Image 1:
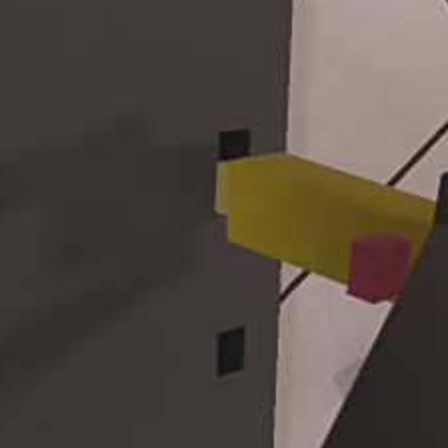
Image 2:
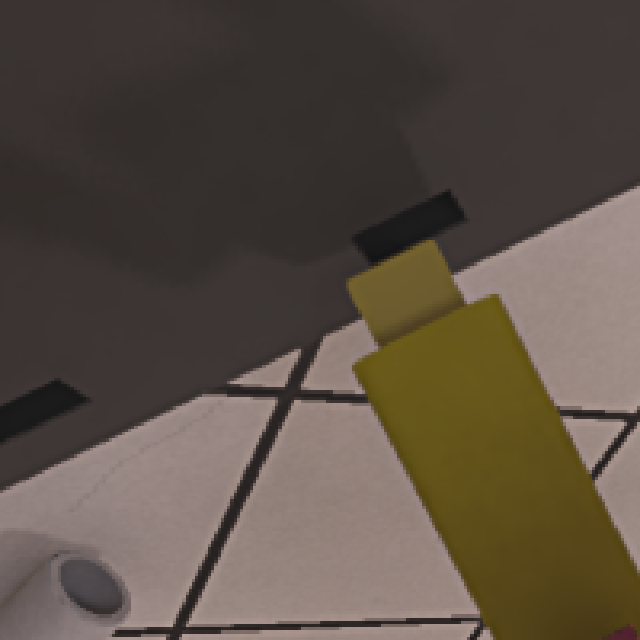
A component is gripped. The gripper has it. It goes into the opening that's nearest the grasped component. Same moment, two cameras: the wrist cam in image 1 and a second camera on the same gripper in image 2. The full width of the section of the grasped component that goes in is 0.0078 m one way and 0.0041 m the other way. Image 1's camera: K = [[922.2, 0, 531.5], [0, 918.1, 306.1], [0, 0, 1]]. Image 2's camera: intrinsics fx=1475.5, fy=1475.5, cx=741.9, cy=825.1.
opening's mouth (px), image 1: (234, 158)
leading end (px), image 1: (225, 184)
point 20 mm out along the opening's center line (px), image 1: (311, 202)
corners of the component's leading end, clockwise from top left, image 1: (217, 161), (237, 158), (234, 207), (214, 211)
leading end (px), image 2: (392, 267)
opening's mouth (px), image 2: (409, 229)
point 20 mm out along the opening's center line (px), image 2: (503, 443)
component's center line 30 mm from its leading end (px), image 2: (567, 608)
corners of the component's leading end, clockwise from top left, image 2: (344, 281), (433, 237), (439, 252), (353, 295)
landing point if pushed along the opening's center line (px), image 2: (369, 214)
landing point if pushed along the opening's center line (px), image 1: (208, 174)
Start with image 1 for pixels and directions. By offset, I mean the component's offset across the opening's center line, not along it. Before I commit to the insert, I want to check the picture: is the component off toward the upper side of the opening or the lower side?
It's off toward the lower side in the picture.
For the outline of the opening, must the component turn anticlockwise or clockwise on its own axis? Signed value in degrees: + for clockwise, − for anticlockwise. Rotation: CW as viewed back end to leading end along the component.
-5
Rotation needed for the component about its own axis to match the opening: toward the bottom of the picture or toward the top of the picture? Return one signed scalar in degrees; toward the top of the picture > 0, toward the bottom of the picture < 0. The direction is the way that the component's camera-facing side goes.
-5
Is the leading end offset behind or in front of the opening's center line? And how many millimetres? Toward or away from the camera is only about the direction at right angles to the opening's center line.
in front, 2.5 mm
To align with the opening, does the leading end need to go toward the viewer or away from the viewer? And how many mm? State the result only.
away, 2.5 mm
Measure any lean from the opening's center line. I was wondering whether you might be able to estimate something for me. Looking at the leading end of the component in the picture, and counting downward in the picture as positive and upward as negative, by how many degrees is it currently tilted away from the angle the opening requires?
+9°
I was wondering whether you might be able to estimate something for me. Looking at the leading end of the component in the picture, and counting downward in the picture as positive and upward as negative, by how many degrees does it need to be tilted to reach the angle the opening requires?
-9°
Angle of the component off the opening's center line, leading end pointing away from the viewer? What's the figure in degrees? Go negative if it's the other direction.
-9
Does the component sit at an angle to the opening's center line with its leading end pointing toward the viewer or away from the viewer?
toward
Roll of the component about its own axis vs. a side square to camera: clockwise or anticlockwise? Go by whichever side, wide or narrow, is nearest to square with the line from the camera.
anticlockwise
